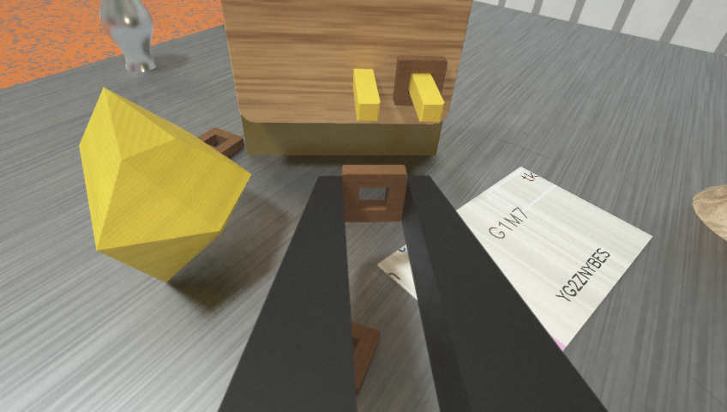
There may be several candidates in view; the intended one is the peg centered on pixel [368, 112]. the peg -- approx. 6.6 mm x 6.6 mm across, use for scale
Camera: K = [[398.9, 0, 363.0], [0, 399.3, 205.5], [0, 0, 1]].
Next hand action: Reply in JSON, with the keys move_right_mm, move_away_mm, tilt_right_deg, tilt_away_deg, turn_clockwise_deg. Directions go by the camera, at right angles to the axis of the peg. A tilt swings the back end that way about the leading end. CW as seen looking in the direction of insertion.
{"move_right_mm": 2.3, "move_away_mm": -9.0, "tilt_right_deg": 0, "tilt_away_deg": 0, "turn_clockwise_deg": 0}
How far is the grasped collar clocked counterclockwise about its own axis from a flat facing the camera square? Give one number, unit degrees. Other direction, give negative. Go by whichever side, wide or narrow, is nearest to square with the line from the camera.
-10
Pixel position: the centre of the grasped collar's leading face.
(372, 189)
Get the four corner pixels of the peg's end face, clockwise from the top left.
(359, 103), (378, 103), (377, 120), (358, 120)
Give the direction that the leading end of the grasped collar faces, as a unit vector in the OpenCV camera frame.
[-0.07, -0.66, 0.75]
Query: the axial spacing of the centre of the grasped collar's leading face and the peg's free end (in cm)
2.50
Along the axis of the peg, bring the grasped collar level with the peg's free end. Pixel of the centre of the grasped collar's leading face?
(364, 139)
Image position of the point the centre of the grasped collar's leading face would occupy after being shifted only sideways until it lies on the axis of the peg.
(376, 160)
